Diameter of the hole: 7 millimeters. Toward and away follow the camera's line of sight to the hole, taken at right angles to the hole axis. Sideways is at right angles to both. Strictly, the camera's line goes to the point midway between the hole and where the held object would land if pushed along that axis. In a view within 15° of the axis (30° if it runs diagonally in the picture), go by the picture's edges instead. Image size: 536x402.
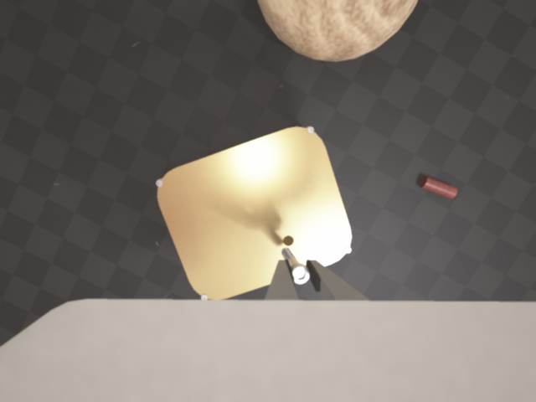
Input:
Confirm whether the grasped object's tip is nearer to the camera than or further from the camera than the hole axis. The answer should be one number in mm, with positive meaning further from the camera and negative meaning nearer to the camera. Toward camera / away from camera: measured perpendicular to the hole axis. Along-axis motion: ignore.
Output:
3.0

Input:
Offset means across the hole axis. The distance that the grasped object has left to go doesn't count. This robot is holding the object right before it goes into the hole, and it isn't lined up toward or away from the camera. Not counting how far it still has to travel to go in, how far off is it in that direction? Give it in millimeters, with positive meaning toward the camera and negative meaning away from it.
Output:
-3.0 mm

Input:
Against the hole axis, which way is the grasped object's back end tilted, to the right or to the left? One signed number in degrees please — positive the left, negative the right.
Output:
-5
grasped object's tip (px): [285, 251]
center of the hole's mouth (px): [288, 240]
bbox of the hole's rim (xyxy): [282, 235, 294, 246]
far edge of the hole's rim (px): [290, 245]
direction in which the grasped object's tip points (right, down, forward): [-0.09, -0.14, 0.99]
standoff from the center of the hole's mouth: 9.3 mm
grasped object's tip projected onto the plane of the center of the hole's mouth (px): [284, 247]
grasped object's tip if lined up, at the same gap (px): [290, 244]
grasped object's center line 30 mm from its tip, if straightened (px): [292, 269]
